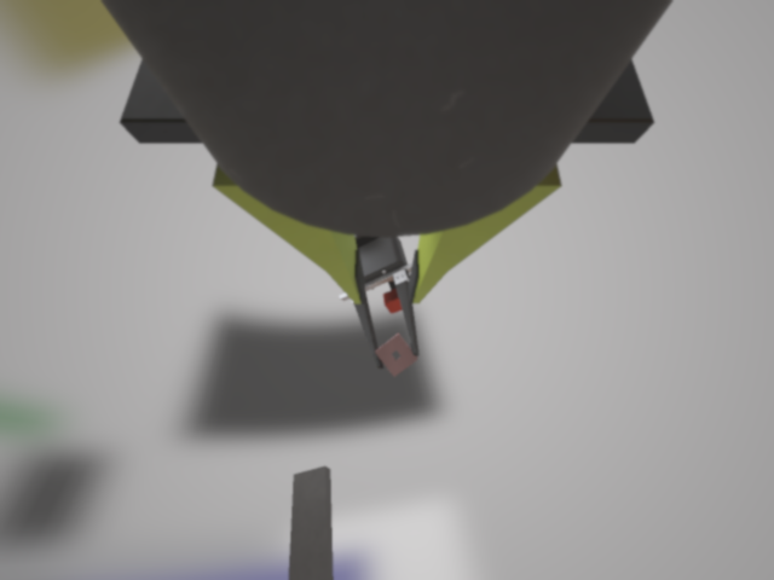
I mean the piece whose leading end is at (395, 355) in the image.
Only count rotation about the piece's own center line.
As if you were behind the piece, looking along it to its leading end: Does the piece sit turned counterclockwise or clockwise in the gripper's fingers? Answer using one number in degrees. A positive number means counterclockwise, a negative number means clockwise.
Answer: -16

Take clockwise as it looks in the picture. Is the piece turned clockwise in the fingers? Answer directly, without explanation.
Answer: no
